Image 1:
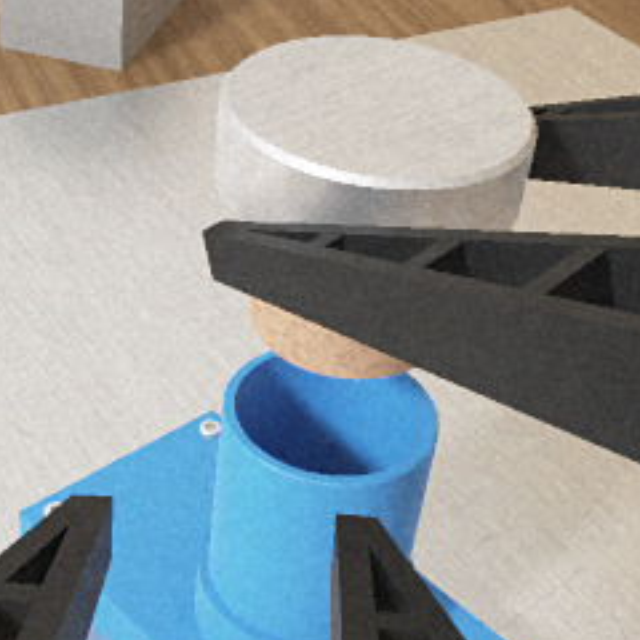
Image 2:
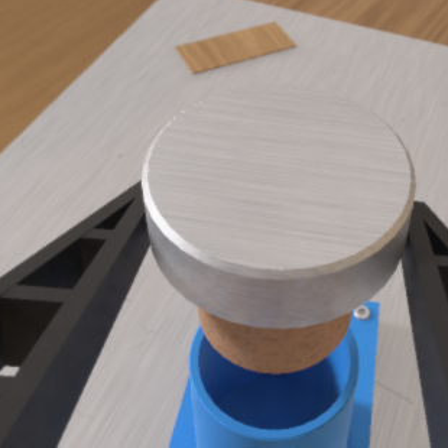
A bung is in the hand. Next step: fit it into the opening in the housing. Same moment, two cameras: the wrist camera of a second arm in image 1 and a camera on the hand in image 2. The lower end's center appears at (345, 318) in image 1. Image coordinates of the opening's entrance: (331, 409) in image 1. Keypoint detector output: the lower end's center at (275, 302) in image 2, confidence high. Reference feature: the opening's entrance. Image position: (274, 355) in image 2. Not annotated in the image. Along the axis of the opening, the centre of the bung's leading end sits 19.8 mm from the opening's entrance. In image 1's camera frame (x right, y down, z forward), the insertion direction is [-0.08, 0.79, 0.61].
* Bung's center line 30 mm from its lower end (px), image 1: (370, 158)
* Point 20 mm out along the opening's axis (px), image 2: (276, 301)
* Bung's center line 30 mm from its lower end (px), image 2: (278, 201)
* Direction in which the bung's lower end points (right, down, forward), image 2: [-0.04, 0.78, 0.63]
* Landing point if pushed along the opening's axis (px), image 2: (273, 356)
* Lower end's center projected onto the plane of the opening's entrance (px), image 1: (331, 410)
